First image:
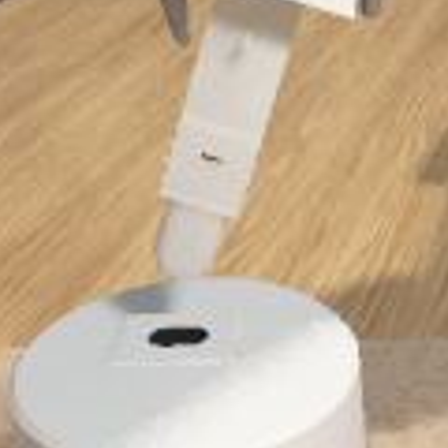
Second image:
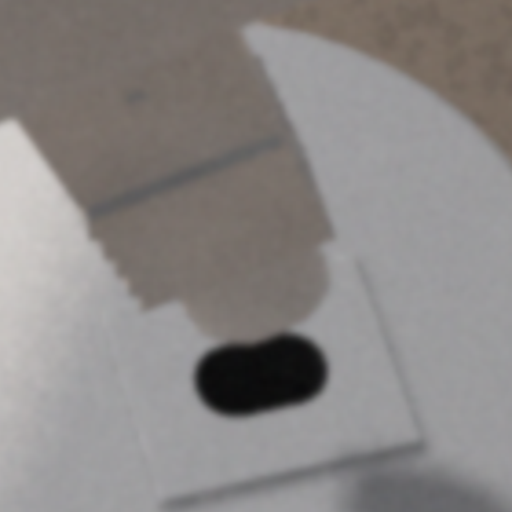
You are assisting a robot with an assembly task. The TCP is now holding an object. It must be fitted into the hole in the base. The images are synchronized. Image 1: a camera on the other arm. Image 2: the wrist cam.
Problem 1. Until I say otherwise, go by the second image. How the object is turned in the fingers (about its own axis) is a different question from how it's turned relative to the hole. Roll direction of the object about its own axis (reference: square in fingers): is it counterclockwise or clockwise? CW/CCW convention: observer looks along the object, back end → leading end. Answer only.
Clockwise
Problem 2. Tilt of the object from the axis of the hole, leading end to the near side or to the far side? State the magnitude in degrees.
Far side, 11°
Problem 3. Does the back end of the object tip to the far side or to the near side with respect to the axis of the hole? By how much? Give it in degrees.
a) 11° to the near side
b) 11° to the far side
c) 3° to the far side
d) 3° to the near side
a
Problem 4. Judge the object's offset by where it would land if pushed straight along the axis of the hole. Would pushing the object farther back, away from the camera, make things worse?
No
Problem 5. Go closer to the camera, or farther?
Farther.
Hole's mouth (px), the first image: [178, 336]
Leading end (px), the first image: [178, 270]
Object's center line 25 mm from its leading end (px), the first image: [208, 170]
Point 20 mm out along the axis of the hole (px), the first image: [168, 253]
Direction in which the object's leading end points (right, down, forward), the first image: [-0.27, 0.91, 0.32]
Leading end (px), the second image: [269, 306]
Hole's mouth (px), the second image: [261, 374]
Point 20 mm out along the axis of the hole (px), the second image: [292, 281]
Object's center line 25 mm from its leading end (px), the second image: [204, 198]
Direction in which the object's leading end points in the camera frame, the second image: [0.29, 0.34, 0.90]
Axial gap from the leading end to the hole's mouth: 15.8 mm
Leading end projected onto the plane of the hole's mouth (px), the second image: [245, 379]
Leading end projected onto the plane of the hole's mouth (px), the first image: [185, 336]
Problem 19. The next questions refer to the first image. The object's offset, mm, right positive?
1.6 mm
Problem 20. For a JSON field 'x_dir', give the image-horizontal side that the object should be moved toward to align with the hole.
left
